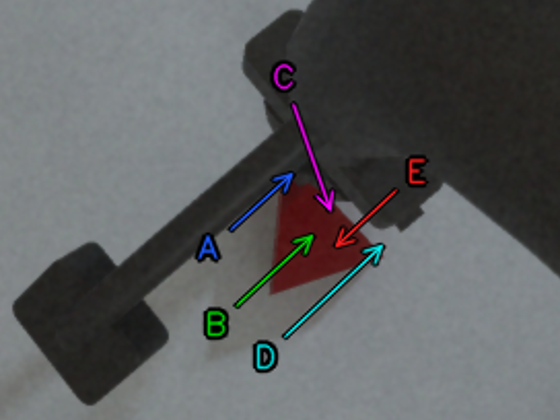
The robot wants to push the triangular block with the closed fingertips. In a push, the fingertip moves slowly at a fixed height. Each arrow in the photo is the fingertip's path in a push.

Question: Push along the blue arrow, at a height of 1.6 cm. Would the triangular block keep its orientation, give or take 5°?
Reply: No
